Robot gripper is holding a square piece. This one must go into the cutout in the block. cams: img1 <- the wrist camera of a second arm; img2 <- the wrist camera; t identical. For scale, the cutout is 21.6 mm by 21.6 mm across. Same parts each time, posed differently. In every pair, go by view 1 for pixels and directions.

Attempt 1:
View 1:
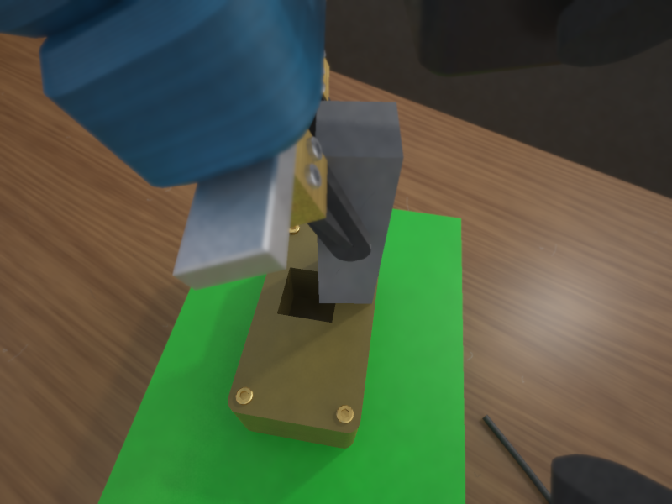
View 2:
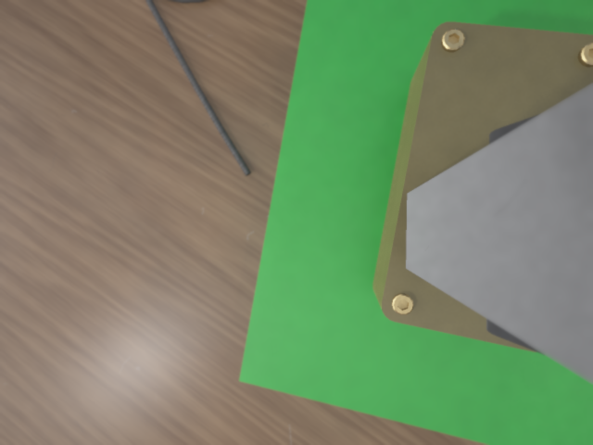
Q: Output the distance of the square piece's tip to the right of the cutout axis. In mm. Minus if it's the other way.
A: 14
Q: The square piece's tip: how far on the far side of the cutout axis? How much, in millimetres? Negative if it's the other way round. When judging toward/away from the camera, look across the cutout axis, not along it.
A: 6
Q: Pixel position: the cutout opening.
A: (310, 293)
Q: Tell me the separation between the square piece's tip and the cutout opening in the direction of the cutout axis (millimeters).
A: 0 mm

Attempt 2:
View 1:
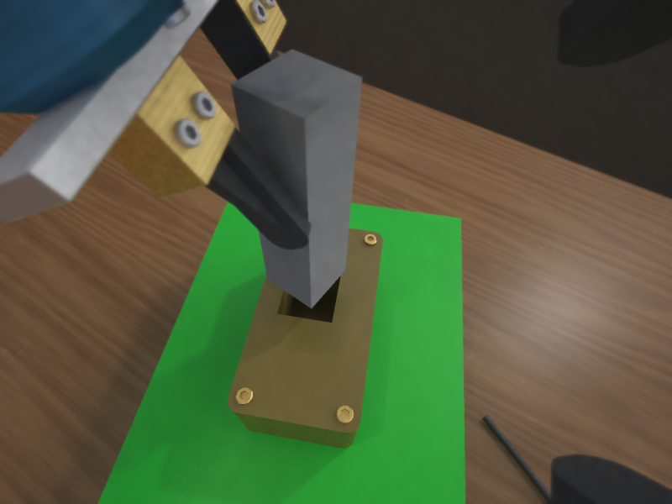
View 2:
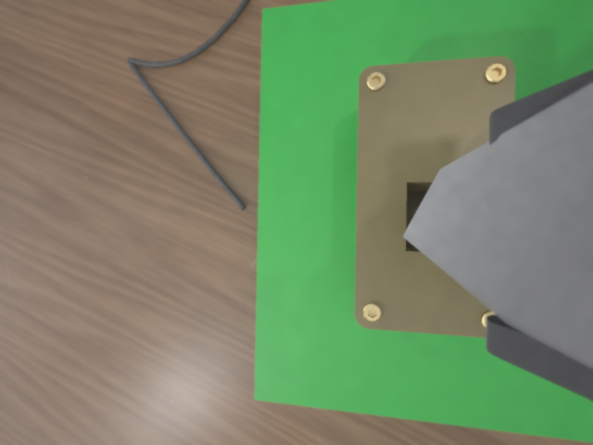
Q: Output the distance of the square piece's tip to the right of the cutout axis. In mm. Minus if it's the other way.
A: -1
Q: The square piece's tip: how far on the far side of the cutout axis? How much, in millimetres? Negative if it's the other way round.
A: 2
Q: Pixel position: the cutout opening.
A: (310, 293)
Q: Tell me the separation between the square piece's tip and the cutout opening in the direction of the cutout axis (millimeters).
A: 12 mm

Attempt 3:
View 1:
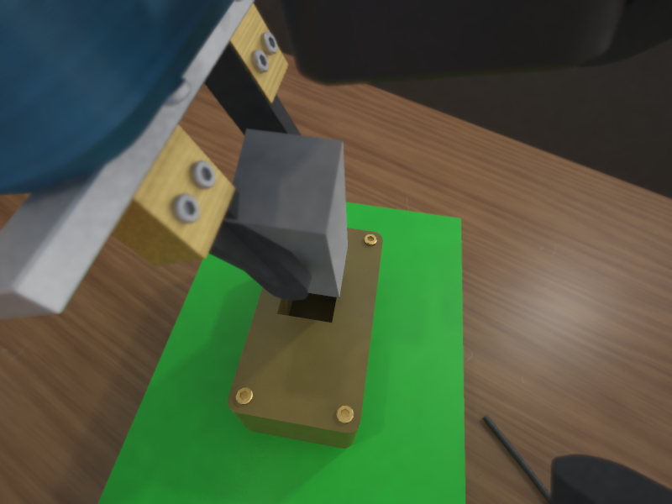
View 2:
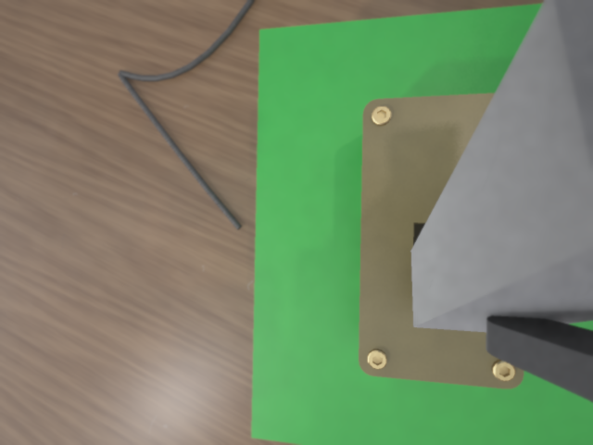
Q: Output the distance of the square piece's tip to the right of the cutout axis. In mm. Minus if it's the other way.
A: 3
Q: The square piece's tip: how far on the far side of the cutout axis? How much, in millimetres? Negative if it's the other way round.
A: 6
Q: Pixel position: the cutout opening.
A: (310, 293)
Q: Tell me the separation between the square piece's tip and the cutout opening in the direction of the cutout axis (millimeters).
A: 9 mm

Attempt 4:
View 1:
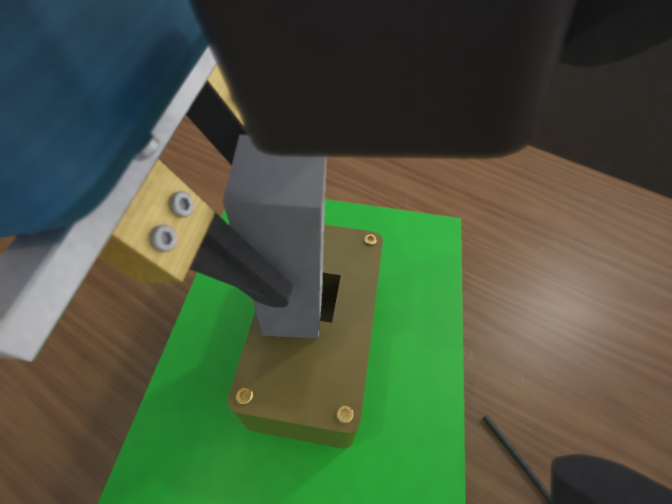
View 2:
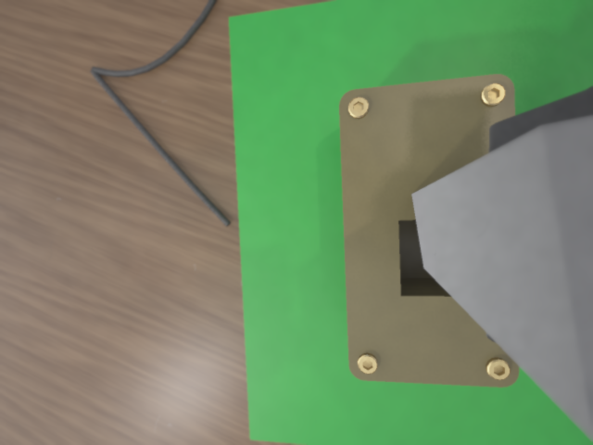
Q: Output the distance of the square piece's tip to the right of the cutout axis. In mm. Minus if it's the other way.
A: -7
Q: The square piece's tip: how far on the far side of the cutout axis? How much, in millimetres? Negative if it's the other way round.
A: -7
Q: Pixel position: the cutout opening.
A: (310, 293)
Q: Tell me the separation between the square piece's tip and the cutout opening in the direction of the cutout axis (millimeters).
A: 1 mm

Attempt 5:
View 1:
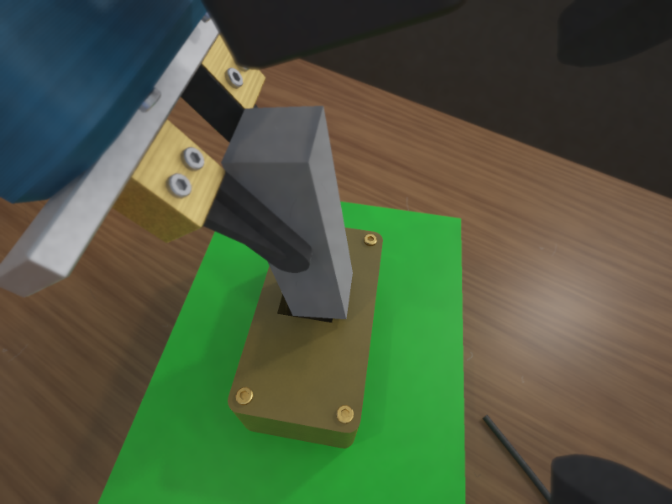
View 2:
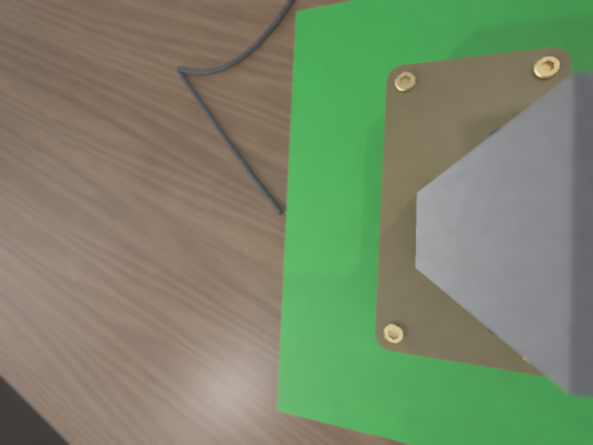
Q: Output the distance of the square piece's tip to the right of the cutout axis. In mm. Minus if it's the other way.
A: 5
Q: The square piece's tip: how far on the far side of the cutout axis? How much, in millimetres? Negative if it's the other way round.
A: -1
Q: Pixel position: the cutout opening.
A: (310, 293)
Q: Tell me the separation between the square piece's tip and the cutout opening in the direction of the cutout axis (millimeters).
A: 2 mm

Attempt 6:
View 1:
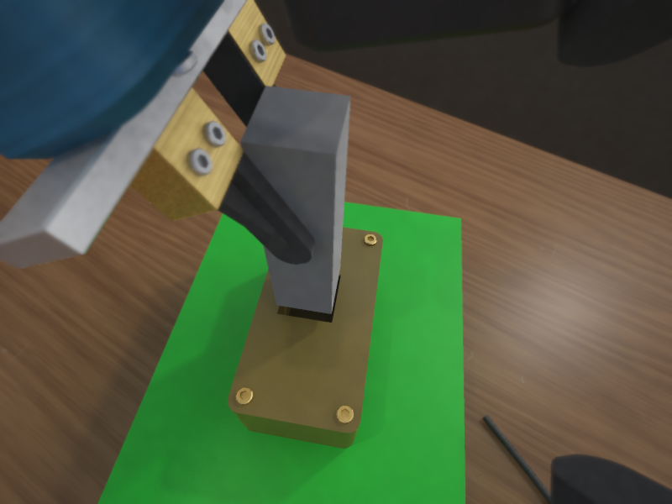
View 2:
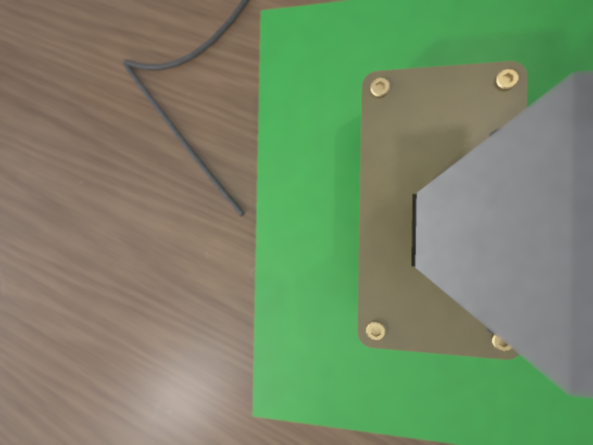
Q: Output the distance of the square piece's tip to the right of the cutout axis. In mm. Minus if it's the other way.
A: 0
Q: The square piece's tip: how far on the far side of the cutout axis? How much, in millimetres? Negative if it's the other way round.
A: 0
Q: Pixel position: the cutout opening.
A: (310, 293)
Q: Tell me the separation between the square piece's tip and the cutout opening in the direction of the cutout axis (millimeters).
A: 7 mm
